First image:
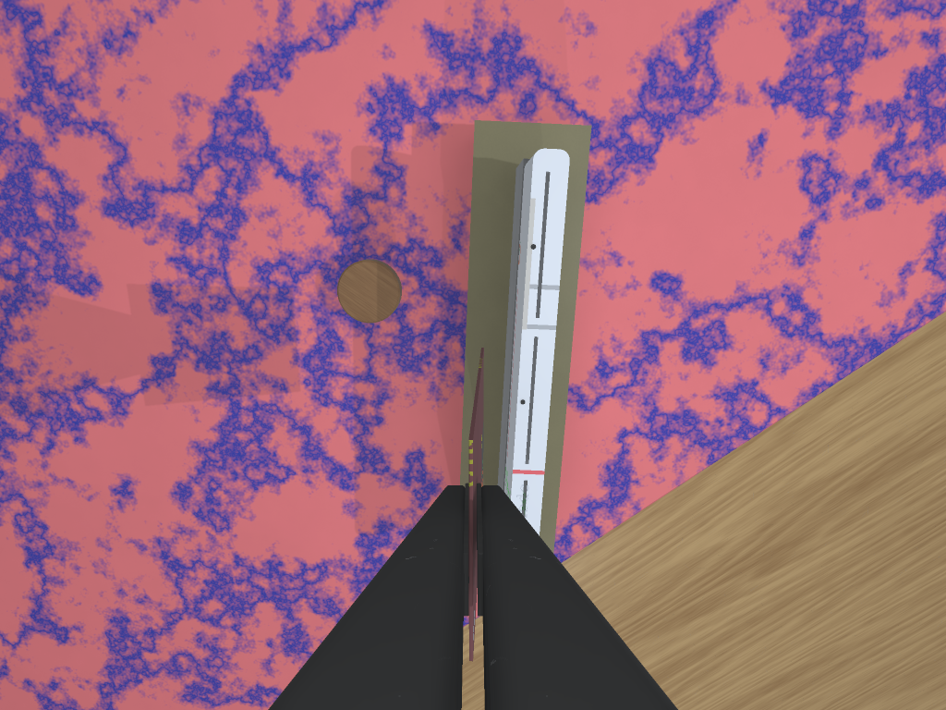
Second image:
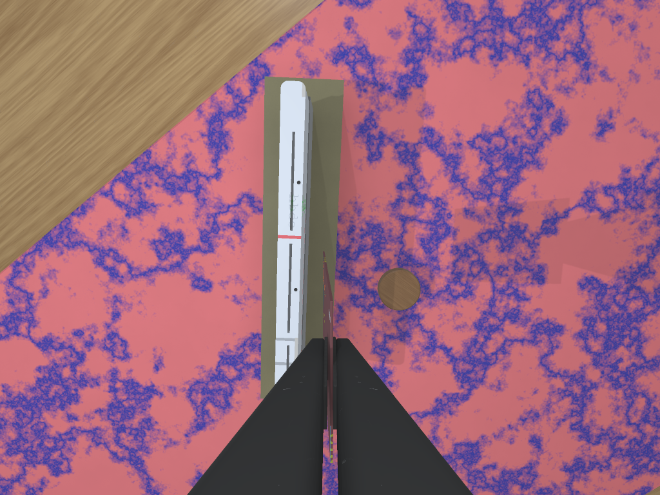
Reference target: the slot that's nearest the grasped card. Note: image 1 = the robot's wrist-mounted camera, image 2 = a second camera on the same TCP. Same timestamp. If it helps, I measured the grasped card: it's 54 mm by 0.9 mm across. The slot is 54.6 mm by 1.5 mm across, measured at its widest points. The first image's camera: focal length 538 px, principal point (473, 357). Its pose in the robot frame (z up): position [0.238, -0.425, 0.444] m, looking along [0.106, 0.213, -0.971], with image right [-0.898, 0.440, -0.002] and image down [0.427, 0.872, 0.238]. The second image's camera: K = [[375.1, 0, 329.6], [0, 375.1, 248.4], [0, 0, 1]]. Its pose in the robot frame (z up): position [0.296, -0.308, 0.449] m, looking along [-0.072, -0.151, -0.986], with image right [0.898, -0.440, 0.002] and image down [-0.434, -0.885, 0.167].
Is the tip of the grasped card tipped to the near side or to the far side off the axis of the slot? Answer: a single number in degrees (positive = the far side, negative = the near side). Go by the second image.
1

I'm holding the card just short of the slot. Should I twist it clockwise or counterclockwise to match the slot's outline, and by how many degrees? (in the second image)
Clockwise, 2 degrees.

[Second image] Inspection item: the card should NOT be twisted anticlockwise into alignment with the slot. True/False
True
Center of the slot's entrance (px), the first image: (531, 402)
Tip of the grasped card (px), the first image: (482, 418)
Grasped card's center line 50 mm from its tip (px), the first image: (477, 480)
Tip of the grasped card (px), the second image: (323, 301)
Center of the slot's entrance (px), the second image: (289, 289)
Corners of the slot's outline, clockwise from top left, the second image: (289, 244), (292, 245), (289, 332), (287, 331)
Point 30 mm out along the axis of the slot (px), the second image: (283, 305)
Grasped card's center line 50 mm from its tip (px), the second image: (327, 338)
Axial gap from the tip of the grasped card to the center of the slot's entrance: 0.0206 m
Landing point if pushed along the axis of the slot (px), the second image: (324, 290)
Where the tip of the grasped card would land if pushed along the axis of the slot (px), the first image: (481, 400)

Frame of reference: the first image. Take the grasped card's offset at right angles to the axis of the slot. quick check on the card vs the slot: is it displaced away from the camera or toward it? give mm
toward the camera, 4.4 mm

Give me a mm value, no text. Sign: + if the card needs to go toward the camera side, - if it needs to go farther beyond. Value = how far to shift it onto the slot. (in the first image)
-4.4
